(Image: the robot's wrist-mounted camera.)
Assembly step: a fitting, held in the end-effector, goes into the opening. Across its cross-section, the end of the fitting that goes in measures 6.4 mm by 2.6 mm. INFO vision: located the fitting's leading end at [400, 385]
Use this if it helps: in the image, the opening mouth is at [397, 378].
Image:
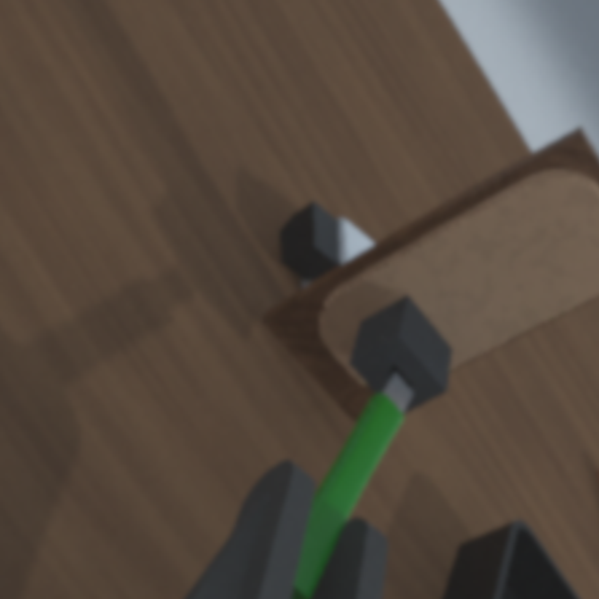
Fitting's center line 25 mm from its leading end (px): [371, 435]
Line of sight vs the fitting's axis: 27.7°
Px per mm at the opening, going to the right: 4.3
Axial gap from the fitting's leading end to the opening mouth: 3.8 mm
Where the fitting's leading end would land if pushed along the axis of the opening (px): [402, 375]
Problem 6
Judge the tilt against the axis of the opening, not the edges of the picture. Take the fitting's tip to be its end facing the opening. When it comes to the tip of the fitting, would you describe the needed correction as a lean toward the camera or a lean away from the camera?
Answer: Toward
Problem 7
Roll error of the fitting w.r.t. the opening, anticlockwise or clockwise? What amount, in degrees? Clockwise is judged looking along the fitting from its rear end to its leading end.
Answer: Unclear from this view: probably between 1.0° clockwise and 28.0° anticlockwise. I'd look again from closer, or from another side.
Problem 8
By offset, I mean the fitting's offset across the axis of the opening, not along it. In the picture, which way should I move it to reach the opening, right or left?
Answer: left
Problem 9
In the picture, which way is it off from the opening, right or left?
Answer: right
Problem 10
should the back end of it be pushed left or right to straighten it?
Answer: right
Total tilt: 14.9°
